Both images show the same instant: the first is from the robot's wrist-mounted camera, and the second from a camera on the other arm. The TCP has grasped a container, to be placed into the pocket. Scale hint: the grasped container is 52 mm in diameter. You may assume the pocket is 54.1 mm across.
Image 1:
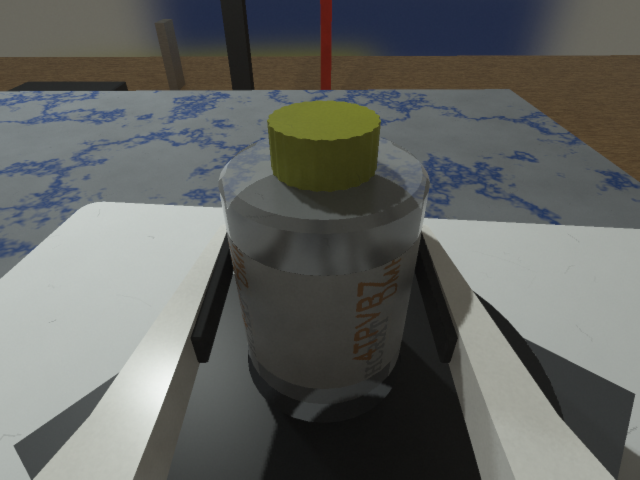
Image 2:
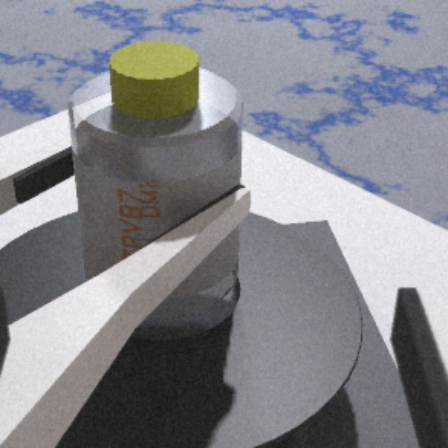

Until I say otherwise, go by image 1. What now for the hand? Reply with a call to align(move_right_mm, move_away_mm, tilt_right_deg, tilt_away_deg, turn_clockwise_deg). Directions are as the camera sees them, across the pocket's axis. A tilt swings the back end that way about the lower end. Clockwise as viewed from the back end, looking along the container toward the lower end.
align(0.0, -0.1, 0, 0, 0)
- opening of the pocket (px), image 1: (324, 348)
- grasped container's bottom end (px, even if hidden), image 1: (324, 336)
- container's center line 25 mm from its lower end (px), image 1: (324, 284)
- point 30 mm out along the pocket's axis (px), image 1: (324, 287)
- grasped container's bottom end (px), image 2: (162, 273)
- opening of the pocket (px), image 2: (162, 288)
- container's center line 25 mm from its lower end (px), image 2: (159, 212)
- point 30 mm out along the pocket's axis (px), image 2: (159, 215)
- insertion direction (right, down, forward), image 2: [0.00, 0.77, 0.64]
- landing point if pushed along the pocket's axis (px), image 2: (162, 288)
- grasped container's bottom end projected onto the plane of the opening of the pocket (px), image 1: (324, 348)
